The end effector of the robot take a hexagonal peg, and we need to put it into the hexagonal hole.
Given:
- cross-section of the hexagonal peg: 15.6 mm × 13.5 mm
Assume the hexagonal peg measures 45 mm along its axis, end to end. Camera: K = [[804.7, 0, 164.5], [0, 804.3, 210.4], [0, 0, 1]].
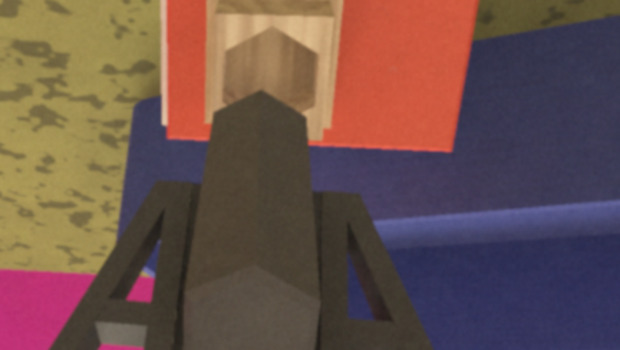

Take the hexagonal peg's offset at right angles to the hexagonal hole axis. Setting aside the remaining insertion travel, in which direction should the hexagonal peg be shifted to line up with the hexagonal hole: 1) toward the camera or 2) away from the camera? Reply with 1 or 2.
1
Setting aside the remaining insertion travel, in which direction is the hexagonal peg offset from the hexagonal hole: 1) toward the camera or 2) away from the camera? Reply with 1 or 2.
2
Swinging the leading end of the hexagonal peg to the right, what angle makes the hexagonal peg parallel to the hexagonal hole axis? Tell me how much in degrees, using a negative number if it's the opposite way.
1
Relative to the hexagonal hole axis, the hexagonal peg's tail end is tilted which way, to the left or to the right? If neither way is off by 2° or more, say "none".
none
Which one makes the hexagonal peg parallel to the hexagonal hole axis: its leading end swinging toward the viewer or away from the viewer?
Away
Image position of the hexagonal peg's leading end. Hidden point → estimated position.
(258, 135)
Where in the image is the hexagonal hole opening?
(269, 79)
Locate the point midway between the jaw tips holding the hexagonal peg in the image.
(256, 195)
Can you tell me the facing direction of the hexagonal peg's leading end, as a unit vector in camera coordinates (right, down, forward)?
[0.12, -0.52, 0.85]
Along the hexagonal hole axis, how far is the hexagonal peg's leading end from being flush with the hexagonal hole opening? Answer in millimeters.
12 mm
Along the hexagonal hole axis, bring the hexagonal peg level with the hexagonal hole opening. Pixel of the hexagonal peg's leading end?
(260, 106)
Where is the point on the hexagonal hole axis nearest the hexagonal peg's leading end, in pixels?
(268, 107)
